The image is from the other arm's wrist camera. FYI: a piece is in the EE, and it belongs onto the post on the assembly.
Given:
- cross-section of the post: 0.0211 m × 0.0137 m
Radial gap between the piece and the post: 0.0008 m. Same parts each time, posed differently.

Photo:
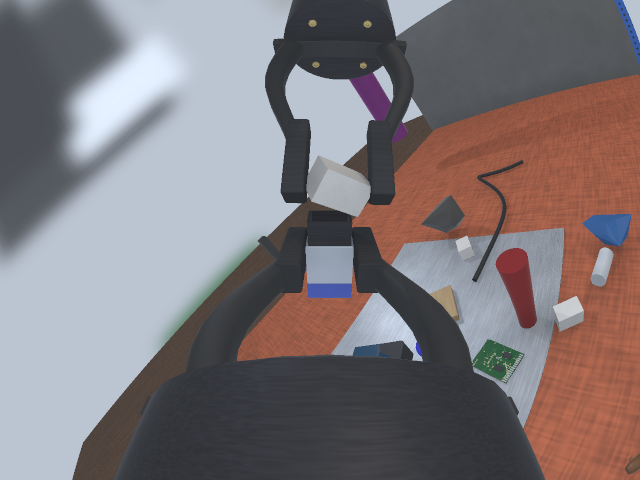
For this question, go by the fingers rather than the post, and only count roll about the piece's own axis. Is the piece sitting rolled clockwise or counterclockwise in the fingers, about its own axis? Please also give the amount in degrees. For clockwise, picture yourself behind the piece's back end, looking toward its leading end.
19° counterclockwise
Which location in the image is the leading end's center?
x=330, y=200
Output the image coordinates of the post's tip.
x=329, y=216
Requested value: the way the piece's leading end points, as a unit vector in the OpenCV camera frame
[-0.46, 0.78, 0.44]

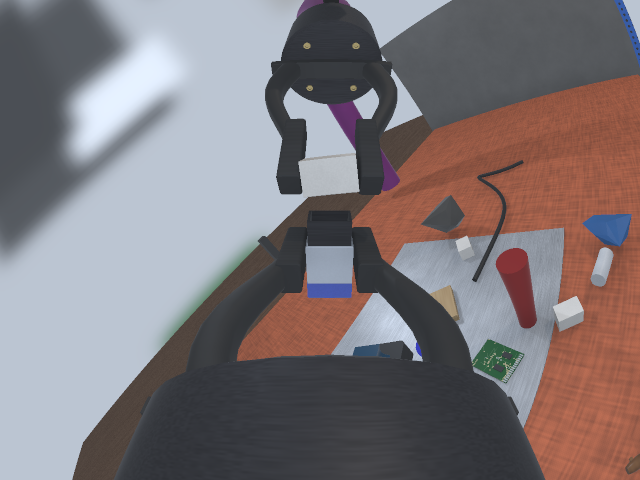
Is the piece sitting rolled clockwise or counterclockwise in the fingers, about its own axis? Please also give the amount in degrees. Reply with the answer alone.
3° clockwise
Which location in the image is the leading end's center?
x=332, y=190
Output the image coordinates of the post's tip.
x=329, y=216
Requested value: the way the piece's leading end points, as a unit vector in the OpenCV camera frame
[0.12, 0.93, 0.36]

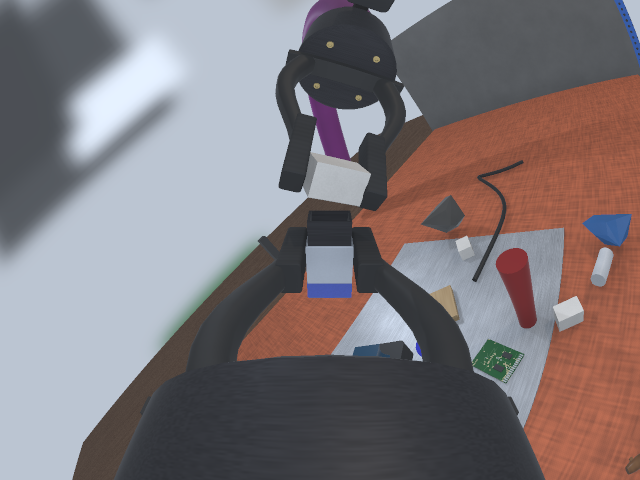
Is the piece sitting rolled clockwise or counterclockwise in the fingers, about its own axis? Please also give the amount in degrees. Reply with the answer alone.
10° counterclockwise
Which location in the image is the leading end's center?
x=329, y=194
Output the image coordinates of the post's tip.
x=329, y=216
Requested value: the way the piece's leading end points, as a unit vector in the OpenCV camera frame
[-0.28, 0.85, 0.45]

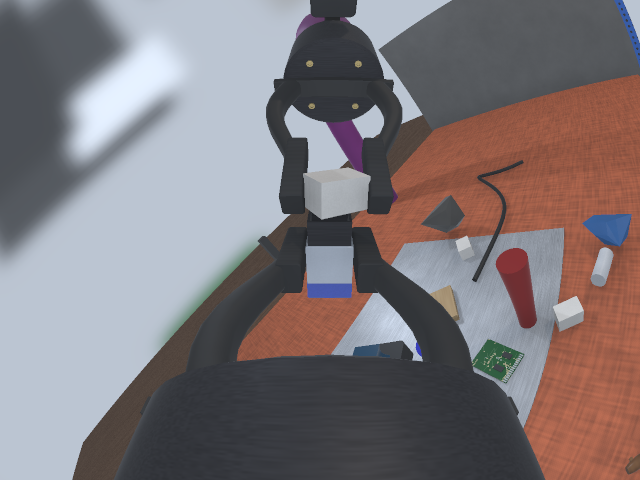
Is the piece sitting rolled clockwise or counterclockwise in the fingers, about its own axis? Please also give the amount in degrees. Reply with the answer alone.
30° counterclockwise
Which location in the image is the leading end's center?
x=335, y=207
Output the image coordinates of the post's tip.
x=329, y=216
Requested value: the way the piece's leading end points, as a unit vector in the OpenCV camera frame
[-0.01, 0.88, 0.48]
